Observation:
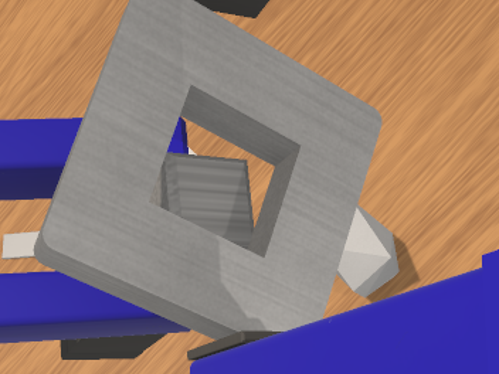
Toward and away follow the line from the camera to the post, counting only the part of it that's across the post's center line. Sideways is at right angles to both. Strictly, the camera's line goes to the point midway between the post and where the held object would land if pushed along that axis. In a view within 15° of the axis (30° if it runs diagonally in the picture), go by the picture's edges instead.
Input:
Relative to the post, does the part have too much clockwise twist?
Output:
Yes.
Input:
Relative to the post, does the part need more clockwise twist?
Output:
No.
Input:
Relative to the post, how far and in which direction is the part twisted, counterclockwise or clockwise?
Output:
It's twisted 23° clockwise.
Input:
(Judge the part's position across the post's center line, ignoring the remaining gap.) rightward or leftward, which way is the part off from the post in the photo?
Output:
leftward
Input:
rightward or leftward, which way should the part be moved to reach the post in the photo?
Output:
rightward
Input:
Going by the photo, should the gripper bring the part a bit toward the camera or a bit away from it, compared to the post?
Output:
A bit away from the camera, 4 mm.
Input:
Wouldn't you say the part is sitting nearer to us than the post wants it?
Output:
Yes
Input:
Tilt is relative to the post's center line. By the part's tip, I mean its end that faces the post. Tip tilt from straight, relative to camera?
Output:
5° away from the camera.
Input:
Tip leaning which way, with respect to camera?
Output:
Away from the camera.
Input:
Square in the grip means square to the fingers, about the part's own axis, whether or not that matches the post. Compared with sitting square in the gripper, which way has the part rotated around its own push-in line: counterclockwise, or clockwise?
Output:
It has rotated clockwise, by 22 degrees.
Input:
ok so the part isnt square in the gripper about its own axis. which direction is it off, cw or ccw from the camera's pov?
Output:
cw
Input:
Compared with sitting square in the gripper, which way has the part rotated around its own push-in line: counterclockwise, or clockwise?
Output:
It has rotated clockwise, by 22 degrees.
